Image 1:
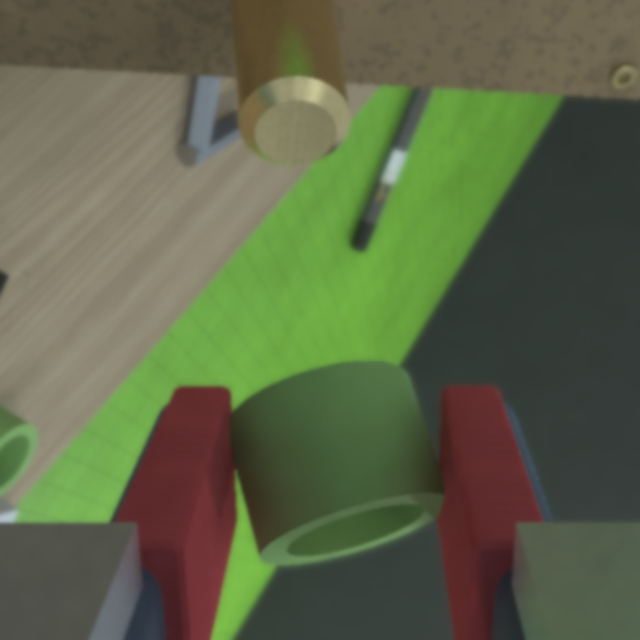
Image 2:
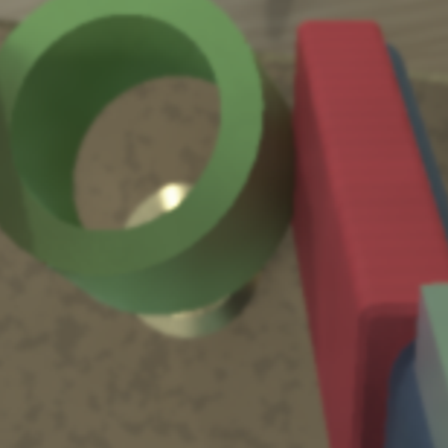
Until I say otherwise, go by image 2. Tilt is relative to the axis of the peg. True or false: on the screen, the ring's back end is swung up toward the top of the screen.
True

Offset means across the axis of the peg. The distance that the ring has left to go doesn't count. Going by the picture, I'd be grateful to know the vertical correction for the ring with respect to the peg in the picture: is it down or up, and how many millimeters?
Down, 7.9 mm

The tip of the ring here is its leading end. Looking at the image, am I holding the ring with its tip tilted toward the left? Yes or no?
No

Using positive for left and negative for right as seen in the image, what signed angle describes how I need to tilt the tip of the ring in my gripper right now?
11°
